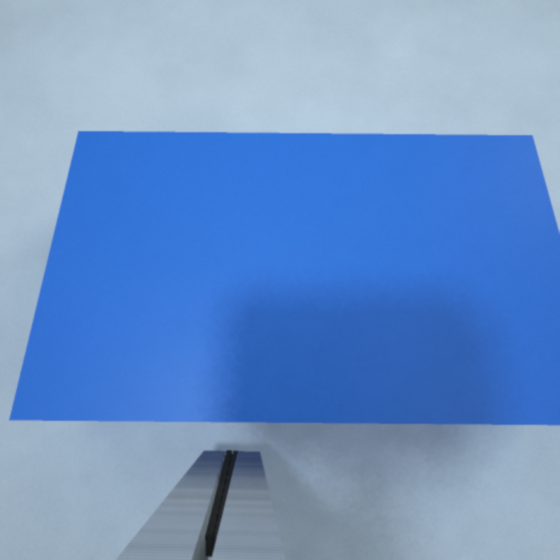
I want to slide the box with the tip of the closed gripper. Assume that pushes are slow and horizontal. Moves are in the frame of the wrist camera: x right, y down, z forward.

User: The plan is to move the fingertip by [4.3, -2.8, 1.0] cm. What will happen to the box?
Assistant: It slides, and turns counterclockwise by about 15° (seen from above).

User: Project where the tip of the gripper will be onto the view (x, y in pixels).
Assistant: [376, 351]

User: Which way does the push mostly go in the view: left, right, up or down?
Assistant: right

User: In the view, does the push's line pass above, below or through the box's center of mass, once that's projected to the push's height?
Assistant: Below it

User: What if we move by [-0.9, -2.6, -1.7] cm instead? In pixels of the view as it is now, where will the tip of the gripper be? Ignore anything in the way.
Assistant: [185, 383]

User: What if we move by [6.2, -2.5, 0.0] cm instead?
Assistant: [455, 366]
